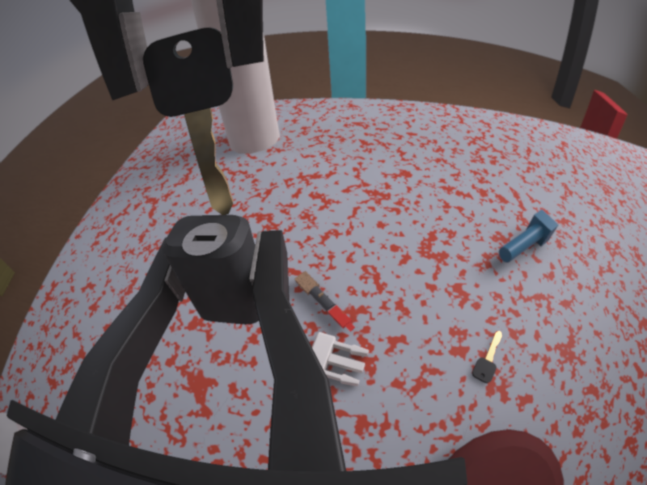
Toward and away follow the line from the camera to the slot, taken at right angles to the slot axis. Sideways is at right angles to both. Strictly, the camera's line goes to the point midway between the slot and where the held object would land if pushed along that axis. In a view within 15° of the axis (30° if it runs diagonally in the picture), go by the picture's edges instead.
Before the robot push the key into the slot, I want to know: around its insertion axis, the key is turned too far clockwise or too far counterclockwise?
Too far counterclockwise
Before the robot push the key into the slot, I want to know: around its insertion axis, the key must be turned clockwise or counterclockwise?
Clockwise
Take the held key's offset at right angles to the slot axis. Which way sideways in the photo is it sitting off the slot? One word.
right
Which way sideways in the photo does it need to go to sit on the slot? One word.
left
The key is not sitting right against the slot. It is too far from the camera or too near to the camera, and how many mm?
Too far from the camera, by 7.4 mm.
